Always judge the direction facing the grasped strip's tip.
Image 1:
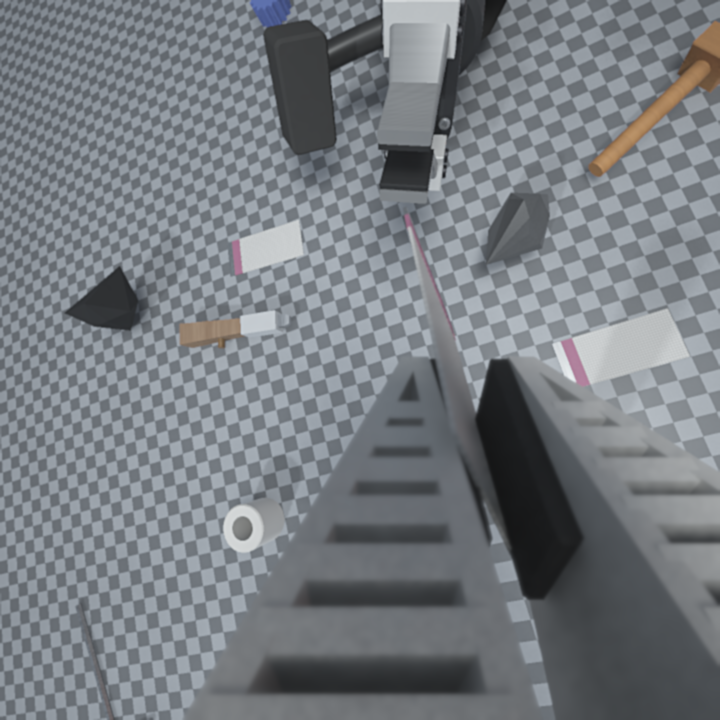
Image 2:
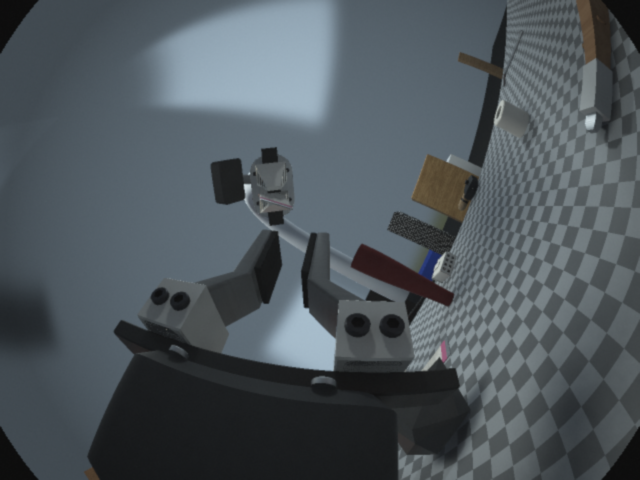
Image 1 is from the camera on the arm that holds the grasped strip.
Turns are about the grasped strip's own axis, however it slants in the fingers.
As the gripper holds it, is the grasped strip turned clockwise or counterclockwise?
clockwise
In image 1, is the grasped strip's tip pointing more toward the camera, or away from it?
away
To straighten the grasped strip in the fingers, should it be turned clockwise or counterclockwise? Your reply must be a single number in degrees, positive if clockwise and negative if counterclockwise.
-24.7
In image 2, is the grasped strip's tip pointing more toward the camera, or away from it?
toward
